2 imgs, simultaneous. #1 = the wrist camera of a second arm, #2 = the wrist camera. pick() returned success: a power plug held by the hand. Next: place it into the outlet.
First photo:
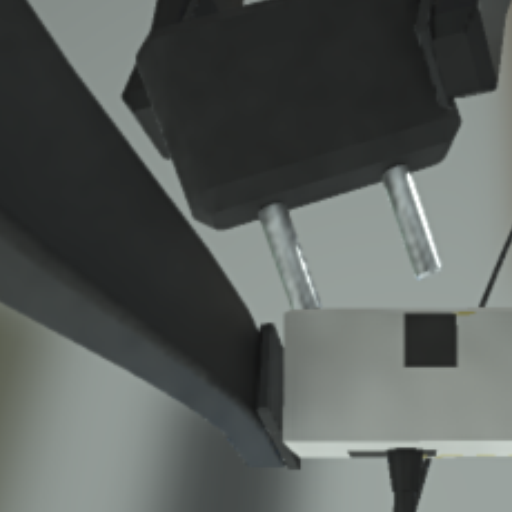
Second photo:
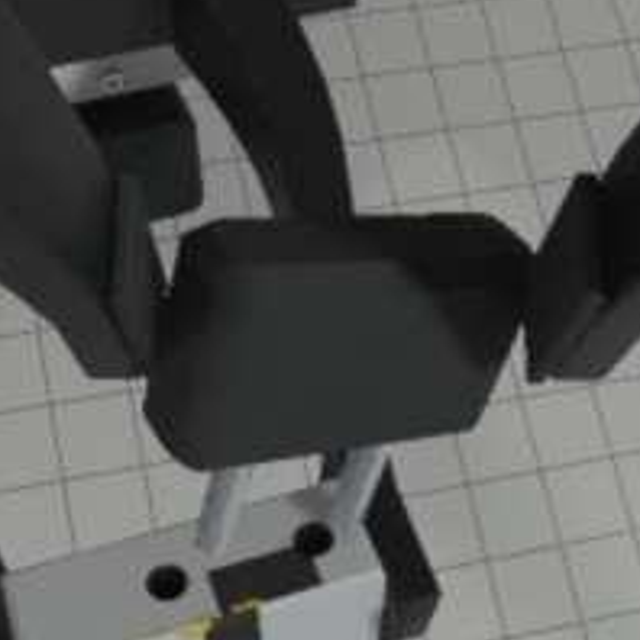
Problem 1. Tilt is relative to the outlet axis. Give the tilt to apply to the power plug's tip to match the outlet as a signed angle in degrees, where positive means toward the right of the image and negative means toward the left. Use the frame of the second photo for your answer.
+16°
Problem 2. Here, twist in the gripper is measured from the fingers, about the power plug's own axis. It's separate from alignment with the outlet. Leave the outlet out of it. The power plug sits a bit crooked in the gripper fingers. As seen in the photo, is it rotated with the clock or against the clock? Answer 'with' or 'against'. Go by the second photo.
against
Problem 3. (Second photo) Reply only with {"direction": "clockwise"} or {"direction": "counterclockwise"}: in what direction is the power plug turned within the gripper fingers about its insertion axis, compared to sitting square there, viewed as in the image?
{"direction": "counterclockwise"}
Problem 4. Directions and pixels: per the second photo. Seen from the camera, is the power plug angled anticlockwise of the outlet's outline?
Yes
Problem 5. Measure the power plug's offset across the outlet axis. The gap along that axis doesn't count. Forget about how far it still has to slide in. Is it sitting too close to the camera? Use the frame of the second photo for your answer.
No
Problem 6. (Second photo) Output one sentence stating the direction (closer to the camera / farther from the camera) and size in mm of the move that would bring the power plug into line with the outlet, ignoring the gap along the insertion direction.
Move it 1.1 mm closer to the camera.
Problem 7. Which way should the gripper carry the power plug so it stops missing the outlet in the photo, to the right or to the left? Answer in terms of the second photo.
It should carry it to the left.
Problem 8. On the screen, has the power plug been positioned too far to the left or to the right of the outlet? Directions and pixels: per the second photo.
It has been positioned too far to the right.
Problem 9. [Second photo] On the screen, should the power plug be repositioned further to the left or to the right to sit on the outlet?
It should be repositioned further to the left.
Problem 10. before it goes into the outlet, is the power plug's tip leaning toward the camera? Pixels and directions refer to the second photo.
yes
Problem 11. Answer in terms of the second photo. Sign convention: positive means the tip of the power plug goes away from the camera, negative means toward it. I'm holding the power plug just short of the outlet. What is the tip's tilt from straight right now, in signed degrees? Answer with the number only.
-15
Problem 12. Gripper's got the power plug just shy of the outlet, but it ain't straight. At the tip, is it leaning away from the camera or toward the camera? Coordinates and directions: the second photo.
Toward
